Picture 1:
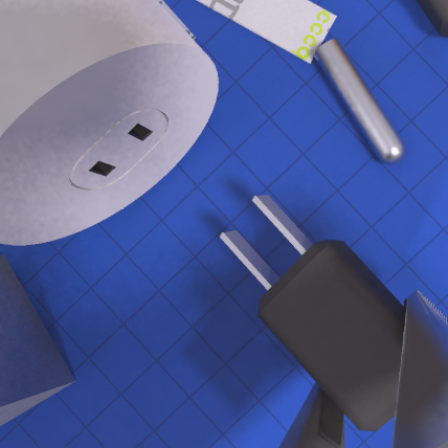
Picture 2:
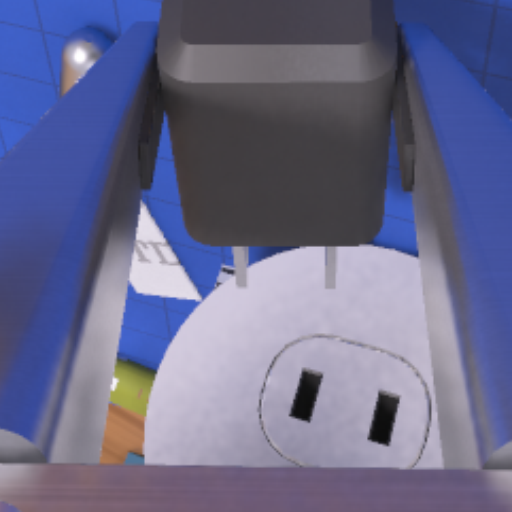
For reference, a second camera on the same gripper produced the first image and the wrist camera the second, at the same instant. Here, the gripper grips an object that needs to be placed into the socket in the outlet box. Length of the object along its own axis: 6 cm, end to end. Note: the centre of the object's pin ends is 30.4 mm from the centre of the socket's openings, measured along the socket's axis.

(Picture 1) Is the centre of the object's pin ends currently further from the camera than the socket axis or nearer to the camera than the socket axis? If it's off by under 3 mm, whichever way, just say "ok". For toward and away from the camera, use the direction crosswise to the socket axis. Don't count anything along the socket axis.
ok

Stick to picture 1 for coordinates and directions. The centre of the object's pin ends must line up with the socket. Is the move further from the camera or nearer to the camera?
Nearer

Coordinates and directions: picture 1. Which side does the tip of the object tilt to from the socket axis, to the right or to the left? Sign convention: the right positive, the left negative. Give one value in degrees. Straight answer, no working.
0

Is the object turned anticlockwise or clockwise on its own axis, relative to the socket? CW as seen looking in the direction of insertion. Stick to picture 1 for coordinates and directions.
Anticlockwise

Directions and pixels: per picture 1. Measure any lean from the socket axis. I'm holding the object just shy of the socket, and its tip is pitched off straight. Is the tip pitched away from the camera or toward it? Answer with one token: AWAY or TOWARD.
AWAY

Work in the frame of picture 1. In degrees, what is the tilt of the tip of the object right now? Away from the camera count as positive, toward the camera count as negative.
+2°

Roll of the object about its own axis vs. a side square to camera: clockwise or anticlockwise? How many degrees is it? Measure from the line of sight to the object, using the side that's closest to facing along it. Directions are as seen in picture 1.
Anticlockwise, 24 degrees
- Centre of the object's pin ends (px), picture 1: (242, 214)
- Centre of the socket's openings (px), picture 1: (121, 150)
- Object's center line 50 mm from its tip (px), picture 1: (381, 367)
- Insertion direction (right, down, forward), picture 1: [-0.68, -0.73, 0.04]
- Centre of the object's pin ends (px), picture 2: (286, 269)
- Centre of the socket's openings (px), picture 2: (345, 405)
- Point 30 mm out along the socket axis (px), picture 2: (350, 314)
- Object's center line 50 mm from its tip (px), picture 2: (278, 63)
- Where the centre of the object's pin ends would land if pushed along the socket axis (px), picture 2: (287, 364)
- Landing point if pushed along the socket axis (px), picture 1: (160, 124)
